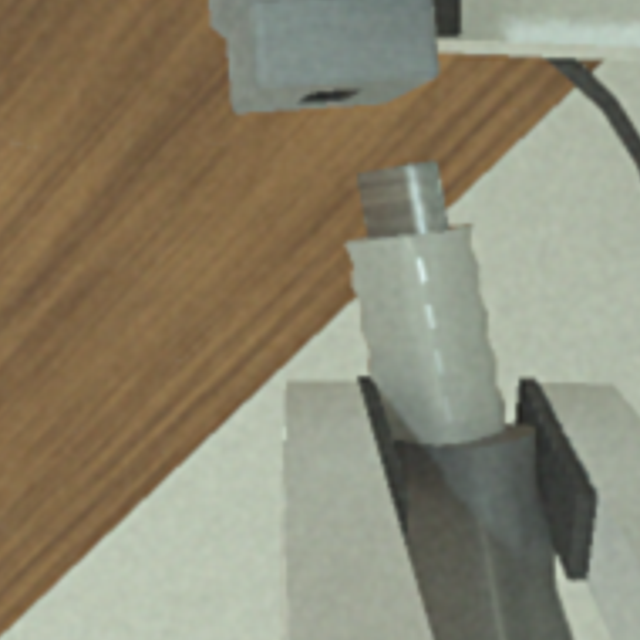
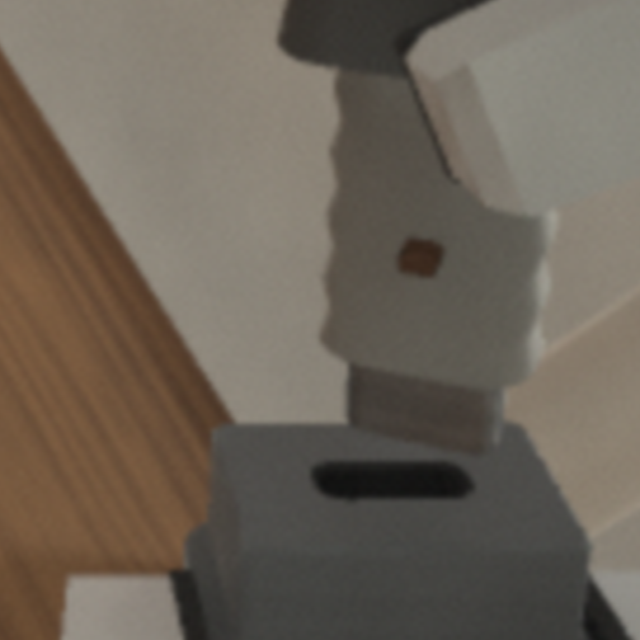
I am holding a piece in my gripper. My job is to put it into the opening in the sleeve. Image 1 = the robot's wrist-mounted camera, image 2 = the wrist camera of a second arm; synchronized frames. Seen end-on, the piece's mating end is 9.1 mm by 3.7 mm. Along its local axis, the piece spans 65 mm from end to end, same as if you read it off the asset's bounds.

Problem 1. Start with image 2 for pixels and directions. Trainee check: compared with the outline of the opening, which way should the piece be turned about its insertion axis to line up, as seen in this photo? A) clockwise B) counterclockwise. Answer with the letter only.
B
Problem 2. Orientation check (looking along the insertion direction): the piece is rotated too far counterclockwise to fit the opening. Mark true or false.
False
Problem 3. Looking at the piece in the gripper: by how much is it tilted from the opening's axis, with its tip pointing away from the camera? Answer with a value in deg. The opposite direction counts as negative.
6
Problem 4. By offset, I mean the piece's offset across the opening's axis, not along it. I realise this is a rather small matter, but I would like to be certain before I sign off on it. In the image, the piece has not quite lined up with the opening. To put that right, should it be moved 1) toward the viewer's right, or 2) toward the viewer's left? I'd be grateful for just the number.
2
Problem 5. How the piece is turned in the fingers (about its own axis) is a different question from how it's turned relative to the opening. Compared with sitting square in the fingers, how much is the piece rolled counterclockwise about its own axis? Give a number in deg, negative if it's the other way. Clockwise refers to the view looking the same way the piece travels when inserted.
-28
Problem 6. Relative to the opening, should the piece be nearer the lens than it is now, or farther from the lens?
Farther
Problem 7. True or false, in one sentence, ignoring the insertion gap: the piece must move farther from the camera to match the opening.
True, it must move farther from the camera.
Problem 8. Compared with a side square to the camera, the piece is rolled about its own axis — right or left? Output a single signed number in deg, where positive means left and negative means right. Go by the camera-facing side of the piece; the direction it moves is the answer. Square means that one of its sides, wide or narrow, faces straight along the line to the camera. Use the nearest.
10
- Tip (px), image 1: (395, 166)
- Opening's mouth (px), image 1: (328, 96)
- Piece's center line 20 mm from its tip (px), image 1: (434, 383)
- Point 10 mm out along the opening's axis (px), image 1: (337, 205)
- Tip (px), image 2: (422, 427)
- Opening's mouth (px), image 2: (391, 479)
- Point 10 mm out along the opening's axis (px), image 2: (403, 338)
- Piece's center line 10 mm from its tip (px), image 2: (434, 282)
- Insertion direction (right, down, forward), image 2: [0.01, 0.93, 0.36]
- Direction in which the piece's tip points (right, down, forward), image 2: [0.04, 0.89, 0.45]
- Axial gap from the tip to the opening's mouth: 6.9 mm
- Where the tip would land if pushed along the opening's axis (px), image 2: (413, 526)
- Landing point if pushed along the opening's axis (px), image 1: (389, 92)
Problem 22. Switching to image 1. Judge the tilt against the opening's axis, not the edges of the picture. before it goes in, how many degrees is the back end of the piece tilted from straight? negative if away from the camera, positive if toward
-3°
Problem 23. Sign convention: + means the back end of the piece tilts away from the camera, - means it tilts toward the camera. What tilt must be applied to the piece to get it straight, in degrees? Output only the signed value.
-3
